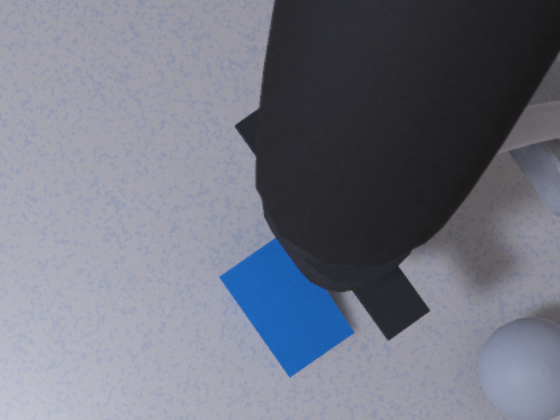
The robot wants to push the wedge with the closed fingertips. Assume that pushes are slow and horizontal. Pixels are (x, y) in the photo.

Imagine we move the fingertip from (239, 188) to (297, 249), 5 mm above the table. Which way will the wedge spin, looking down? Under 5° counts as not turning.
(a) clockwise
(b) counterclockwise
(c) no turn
a
